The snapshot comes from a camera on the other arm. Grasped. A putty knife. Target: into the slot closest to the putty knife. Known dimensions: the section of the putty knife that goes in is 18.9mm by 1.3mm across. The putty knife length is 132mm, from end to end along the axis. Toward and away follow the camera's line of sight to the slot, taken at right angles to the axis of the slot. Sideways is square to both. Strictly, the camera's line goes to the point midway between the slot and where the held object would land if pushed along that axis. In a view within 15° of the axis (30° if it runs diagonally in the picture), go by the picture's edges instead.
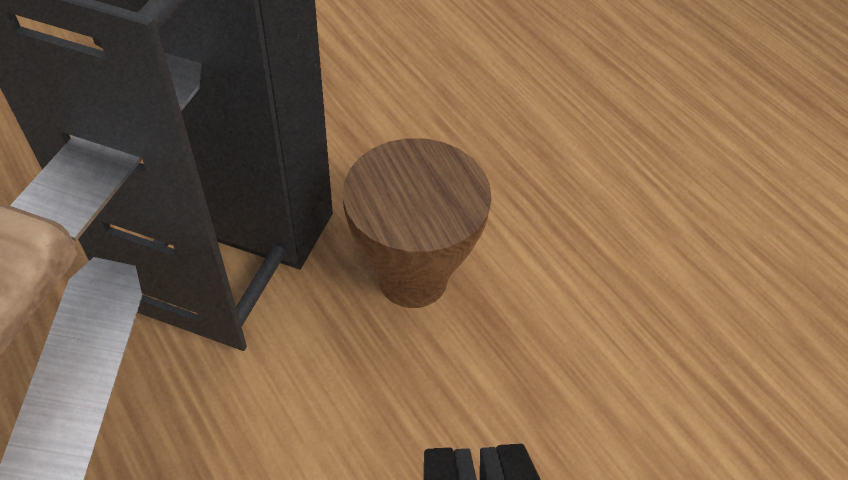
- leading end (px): (114, 261)
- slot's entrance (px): (139, 238)
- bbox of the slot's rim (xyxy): [101, 221, 177, 256]
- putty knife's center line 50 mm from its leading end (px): (52, 443)
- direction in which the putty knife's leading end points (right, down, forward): [0.10, -0.86, 0.50]
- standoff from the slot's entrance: 0.97 cm
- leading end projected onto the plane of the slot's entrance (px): (134, 235)
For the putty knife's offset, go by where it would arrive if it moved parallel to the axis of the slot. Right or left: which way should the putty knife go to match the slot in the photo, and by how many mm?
Right, 1.5 mm
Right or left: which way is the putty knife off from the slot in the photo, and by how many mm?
Left, 1.5 mm
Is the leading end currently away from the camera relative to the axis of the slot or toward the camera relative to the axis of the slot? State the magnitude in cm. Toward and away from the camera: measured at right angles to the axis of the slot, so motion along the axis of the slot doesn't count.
toward, 0.03 cm
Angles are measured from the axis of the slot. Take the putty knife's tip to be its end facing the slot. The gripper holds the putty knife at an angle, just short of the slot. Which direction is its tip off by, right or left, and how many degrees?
Left, 16 degrees
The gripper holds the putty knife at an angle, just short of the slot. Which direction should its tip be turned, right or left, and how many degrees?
Right, 16 degrees
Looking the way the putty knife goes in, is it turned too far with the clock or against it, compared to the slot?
With it
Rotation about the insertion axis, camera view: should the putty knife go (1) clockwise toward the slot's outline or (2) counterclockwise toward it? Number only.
2
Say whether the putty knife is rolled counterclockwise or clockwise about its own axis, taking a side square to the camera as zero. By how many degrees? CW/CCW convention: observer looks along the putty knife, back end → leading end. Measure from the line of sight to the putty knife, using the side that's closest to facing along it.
counterclockwise, 11°
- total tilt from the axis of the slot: 16°
